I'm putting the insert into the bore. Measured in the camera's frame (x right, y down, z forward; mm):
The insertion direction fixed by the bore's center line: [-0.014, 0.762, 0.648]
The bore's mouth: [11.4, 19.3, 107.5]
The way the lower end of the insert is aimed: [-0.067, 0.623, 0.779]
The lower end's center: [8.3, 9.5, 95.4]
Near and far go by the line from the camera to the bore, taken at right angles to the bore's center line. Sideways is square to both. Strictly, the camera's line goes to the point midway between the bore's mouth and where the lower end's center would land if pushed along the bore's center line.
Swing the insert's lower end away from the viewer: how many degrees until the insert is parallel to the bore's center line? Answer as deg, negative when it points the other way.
-10
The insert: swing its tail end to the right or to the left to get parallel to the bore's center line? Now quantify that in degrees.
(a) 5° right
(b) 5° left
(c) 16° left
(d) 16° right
b
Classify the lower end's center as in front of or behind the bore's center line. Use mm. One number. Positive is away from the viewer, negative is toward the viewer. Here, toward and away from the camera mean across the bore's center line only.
-3.3
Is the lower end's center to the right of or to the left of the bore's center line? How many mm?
Left, 2.8 mm
